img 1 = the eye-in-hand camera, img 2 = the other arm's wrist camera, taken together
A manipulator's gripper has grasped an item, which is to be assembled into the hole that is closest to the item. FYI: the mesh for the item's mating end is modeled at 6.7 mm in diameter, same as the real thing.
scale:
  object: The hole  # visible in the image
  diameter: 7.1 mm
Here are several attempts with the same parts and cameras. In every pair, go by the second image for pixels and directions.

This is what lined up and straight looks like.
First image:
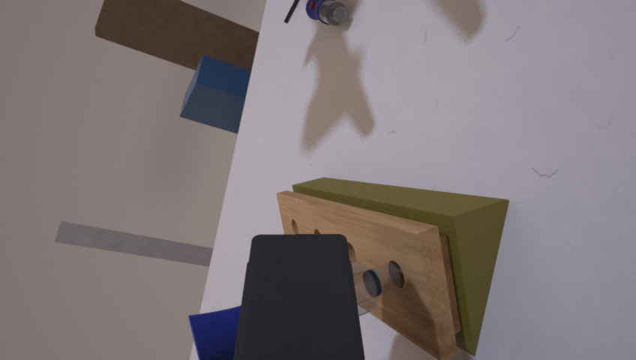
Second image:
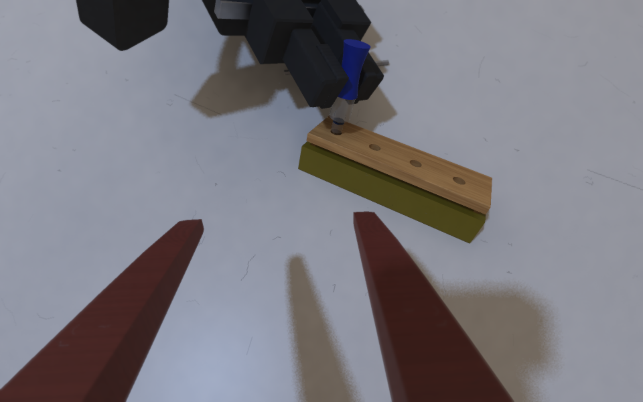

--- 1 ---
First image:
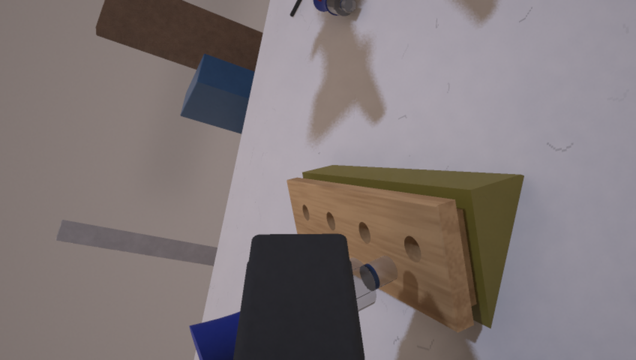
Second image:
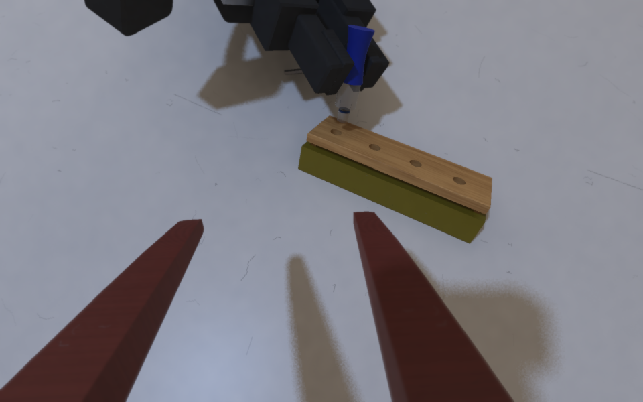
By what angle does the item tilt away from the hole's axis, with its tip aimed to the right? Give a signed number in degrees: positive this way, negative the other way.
2
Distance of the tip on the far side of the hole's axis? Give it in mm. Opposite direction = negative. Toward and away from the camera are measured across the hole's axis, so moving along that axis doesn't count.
2.6
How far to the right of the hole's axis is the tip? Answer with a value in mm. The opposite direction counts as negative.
2.0
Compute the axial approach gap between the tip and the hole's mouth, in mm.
6.9 mm

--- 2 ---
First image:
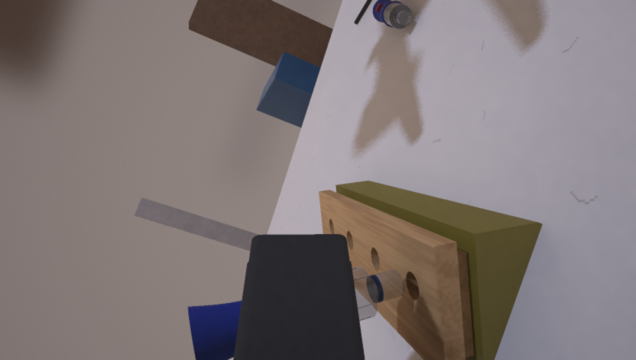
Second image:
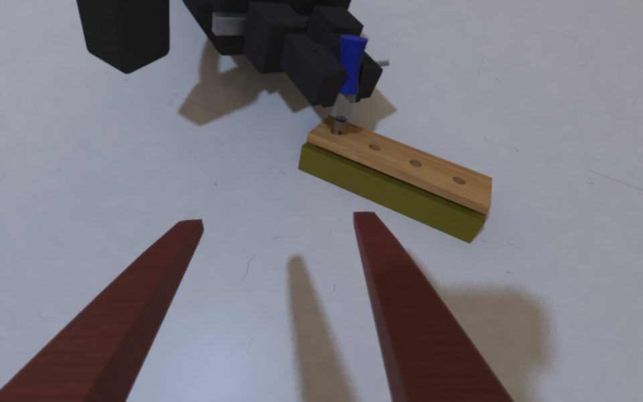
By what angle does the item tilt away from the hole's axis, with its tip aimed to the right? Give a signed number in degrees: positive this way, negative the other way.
4
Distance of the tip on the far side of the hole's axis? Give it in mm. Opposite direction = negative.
-1.4
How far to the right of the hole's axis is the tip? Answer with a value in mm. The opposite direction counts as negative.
1.4
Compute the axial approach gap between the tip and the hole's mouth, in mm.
3.0 mm

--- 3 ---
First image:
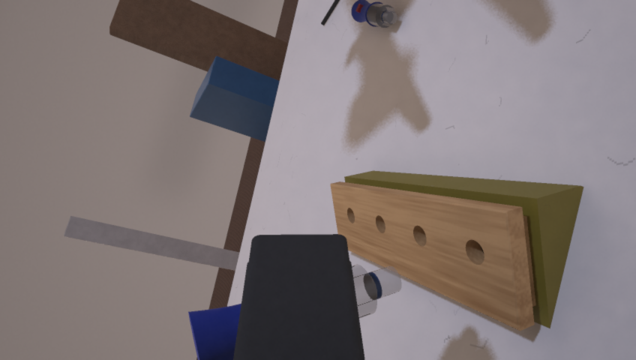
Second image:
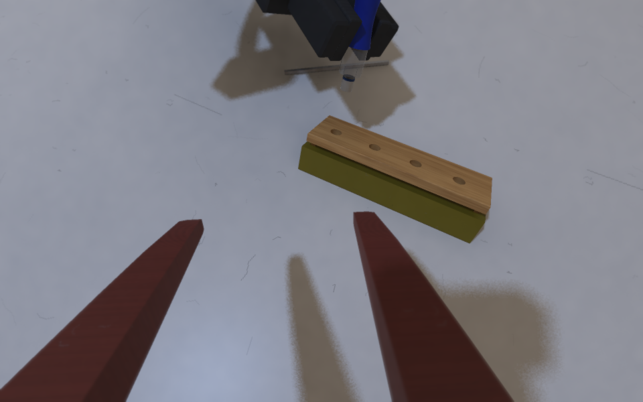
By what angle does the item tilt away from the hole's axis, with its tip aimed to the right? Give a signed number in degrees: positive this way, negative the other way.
0
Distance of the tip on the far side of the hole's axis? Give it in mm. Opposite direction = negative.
-0.1
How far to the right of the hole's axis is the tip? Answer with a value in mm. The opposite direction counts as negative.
-0.1
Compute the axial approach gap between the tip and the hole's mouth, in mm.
26.5 mm
